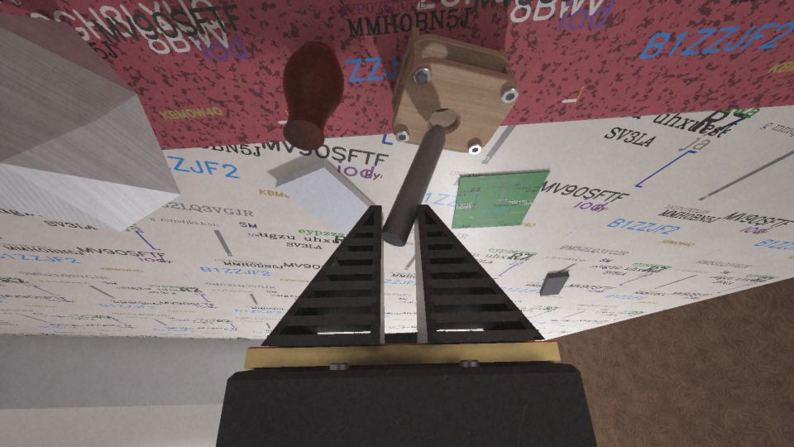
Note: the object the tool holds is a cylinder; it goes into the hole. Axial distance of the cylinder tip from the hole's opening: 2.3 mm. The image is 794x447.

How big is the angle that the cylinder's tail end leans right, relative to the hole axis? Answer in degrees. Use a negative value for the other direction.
-21.4
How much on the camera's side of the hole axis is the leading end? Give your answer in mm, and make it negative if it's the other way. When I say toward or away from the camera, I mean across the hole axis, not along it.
-2.1
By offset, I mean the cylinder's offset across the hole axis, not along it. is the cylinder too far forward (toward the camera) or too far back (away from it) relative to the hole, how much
too far back, 2.1 mm
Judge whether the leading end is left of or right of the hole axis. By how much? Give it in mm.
left, 2.8 mm
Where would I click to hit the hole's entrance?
x=443, y=122
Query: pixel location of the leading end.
x=438, y=130
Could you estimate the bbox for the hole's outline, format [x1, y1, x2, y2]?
[429, 110, 458, 132]
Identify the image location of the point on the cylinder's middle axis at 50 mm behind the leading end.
x=400, y=220
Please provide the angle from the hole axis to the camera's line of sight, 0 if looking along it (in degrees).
41.9°
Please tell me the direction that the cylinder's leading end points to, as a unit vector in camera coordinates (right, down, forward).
[0.35, -0.82, 0.45]
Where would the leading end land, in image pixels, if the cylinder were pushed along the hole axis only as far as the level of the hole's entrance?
x=437, y=126
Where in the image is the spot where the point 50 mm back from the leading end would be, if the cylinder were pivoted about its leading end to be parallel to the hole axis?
x=450, y=225
